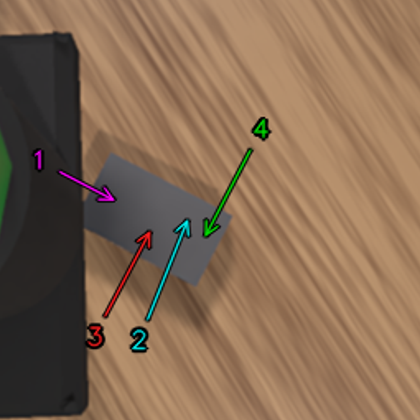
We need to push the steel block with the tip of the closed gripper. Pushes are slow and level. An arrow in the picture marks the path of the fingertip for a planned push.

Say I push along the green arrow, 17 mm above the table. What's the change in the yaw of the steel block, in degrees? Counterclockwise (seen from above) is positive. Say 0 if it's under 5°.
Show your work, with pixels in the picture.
The push goes from [250, 150] to [205, 235].
In the picture, it goes mostly down.
The center of mass is at [154, 221].
The push's line passes right of the center of mass.
Pushing down, right of the center of mass, turns it clockwise.
Answer: -24
